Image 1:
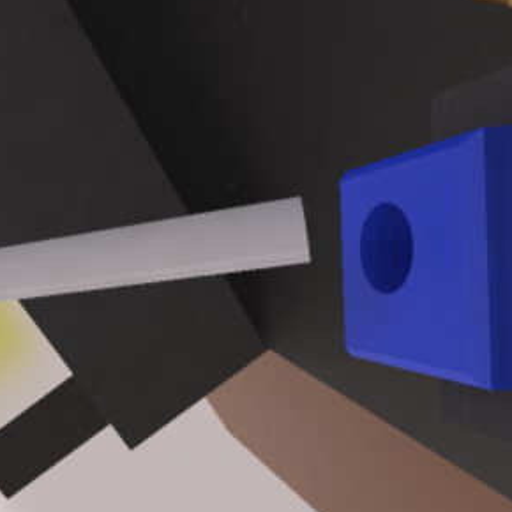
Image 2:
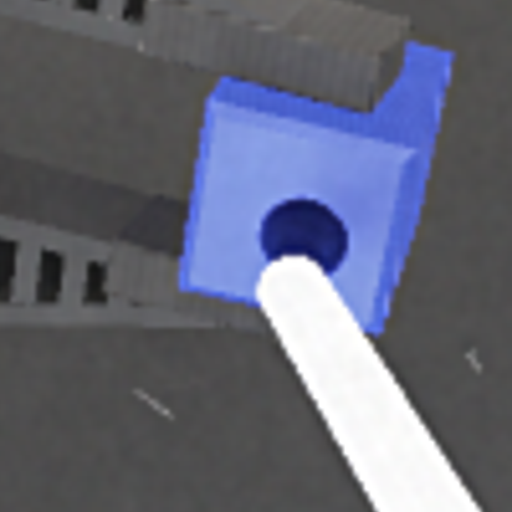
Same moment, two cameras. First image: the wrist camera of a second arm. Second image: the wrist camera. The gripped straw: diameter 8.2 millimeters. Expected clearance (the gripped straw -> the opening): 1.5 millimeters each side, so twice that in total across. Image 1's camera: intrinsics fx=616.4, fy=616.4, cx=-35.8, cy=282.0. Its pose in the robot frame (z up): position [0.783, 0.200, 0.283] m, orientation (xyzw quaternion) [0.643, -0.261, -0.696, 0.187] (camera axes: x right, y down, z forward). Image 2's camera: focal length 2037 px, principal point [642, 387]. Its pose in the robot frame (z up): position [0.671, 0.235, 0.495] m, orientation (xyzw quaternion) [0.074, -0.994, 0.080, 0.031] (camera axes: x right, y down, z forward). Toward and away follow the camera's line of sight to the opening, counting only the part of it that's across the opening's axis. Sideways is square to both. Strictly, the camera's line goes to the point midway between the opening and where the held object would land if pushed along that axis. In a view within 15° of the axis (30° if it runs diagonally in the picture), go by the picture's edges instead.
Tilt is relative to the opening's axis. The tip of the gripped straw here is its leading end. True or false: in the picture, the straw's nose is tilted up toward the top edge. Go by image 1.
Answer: True
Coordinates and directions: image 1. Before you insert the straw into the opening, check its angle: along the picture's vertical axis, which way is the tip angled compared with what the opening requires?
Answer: Up
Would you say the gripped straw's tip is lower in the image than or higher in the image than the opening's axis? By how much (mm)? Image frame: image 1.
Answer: 3 mm higher
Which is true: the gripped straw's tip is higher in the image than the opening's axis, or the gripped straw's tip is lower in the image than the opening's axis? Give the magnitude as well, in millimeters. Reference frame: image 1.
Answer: 3 mm higher
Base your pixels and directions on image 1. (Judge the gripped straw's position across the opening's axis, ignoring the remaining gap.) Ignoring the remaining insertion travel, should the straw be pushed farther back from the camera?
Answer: No.
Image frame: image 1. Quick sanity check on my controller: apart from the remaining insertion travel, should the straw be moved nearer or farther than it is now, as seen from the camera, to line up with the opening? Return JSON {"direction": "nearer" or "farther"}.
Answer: {"direction": "nearer"}
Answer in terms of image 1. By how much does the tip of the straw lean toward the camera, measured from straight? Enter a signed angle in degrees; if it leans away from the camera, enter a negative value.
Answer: 21.6°
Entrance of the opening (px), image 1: [384, 248]
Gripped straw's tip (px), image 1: [304, 229]
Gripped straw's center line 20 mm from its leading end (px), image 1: [142, 253]
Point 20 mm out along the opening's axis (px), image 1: [215, 254]
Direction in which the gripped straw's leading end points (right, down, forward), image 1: [0.88, -0.13, -0.46]
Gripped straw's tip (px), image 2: [292, 288]
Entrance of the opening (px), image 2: [303, 240]
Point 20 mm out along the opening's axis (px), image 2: [274, 303]
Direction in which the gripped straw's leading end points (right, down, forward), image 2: [-0.36, -0.40, 0.84]
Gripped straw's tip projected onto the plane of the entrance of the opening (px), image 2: [304, 260]
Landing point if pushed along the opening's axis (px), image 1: [381, 226]
